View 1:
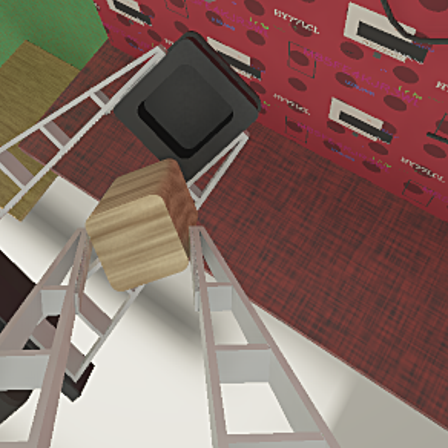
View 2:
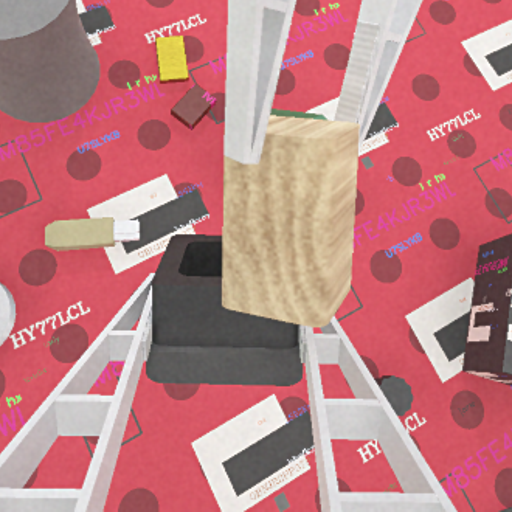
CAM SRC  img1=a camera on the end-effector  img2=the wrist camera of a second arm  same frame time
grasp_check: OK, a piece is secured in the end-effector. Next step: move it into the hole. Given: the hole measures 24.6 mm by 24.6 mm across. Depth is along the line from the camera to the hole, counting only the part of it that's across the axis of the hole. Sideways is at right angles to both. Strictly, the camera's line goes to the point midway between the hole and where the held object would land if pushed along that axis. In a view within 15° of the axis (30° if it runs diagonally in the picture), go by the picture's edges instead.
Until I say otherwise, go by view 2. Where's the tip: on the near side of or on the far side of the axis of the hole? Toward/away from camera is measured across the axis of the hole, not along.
Near side
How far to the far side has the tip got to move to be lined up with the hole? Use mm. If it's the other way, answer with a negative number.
27
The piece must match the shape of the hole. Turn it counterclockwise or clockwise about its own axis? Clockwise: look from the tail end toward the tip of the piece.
Counterclockwise
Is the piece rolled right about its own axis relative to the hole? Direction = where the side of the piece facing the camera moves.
No
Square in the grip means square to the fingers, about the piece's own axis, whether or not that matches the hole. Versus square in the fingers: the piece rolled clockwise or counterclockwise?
Counterclockwise
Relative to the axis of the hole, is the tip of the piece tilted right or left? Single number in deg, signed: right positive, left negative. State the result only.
0
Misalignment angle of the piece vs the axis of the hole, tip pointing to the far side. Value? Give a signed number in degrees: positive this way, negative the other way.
0
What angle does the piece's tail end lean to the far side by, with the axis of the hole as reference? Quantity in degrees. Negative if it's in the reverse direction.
0
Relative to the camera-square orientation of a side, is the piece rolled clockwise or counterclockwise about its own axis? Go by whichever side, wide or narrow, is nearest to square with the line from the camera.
Clockwise
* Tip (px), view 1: [155, 199]
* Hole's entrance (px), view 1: [185, 112]
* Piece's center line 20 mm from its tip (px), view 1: [146, 221]
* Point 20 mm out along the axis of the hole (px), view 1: [178, 124]
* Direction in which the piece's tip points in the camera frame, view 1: [0.09, -0.18, 0.98]
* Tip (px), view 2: [288, 295]
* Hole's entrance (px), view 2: [229, 258]
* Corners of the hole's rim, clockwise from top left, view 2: [188, 240], [275, 242], [277, 278], [176, 275]
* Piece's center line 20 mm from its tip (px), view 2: [291, 206]
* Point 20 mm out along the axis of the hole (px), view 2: [230, 184]
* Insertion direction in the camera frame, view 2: [-0.03, 0.98, 0.18]
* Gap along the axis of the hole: 3 mm
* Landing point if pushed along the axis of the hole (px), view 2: [288, 306]
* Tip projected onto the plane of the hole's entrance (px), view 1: [157, 196]
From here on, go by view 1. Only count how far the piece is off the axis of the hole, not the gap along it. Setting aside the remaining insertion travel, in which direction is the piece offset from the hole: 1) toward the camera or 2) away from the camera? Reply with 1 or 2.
2
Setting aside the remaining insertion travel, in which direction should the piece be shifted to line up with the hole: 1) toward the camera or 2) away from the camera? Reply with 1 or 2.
1
